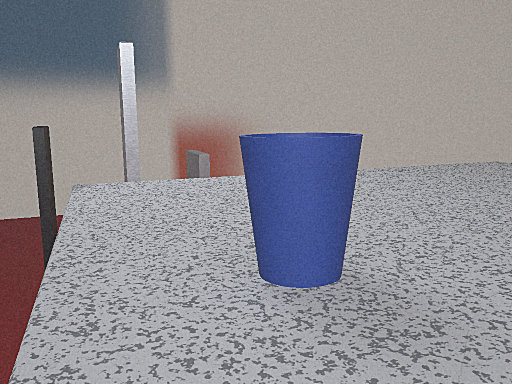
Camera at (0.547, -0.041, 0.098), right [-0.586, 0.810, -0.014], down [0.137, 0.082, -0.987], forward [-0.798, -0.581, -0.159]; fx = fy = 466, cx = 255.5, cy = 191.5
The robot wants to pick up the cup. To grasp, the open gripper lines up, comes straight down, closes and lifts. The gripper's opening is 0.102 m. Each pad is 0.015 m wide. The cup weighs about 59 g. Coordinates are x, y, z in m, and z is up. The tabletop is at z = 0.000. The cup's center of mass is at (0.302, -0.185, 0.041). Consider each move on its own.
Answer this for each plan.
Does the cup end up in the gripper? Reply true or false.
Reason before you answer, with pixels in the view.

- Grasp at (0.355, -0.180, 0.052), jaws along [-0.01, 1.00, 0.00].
Open fingertips: (184, 197) and (347, 216)
Their height above the table: 0.052 m
Way in: clear.
Between the pads: nothing. They close 0.008 m to the side of it.
Answer: false

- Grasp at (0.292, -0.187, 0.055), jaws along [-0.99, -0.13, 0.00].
Open fingertips: (268, 196) and (332, 174)
Their height above the table: 0.055 m
Way in: clear.
The fingers overlap it by 0.031 m from their tips.
Width at the pads: 0.072 m
Once gripped, the pads press on it head-on.
Weight: about 59 g
Center of mass: (300, 209), 0.002 m horizontally from the middle of where it's gripped
The pads can hold that.
Answer: true

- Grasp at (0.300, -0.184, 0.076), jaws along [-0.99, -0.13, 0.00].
Open fingertips: (264, 159) and (331, 146)
Their height above the table: 0.076 m
Way in: clear.
The fingers overlap it by 0.010 m from their tips.
Width at the pads: 0.072 m
Once gripped, the pads press on it head-on.
Weight: about 59 g
Center of mass: (300, 209), 0.002 m horizontally from the middle of where it's gripped
The pads can hold that.
Answer: true

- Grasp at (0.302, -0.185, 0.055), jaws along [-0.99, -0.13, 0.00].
Open fingertips: (261, 200) and (329, 176)
Their height above the table: 0.055 m
Way in: clear.
The fingers overlap it by 0.032 m from their tips.
Width at the pads: 0.072 m
Once gripped, the pads press on it head-on.
Weight: about 59 g
Center of mass: (300, 209), 0.000 m horizontally from the middle of where it's gripped
The pads can hold that.
Answer: true

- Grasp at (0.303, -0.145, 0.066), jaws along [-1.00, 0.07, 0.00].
Open fingertips: (311, 185) and (399, 166)
Their height above the table: 0.066 m
Way in: clear.
The fingers overlap it by 0.021 m from their tips.
They meet a corner or a slope.
That's too steep for friction to hold.
Answer: false

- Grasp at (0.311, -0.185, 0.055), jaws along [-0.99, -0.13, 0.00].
Open fingertips: (251, 202) and (323, 178)
Their height above the table: 0.055 m
Way in: clear.
The fingers overlap it by 0.031 m from their tips.
Width at the pads: 0.072 m
Once gripped, the pads press on it head-on.
Weight: about 59 g
Center of mass: (300, 209), 0.002 m horizontally from the middle of where it's gripped
The pads can hold that.
Answer: true

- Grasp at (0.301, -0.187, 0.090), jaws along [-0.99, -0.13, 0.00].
Open fingertips: (258, 132) and (327, 127)
Their height above the table: 0.090 m
Way in: clear.
Between the pads: nothing. They close 0.003 m short of it.
Answer: false

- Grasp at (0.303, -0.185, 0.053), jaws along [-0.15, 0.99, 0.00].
Open fingertips: (228, 185) and (384, 196)
Their height above the table: 0.053 m
Way in: clear.
The fingers overlap it by 0.034 m from their tips.
Width at the pads: 0.073 m
Once gripped, the pads press on it head-on.
Weight: about 59 g
Center of mass: (300, 209), 0.003 m horizontally from the middle of where it's gripped
The pads can hold that.
Answer: true
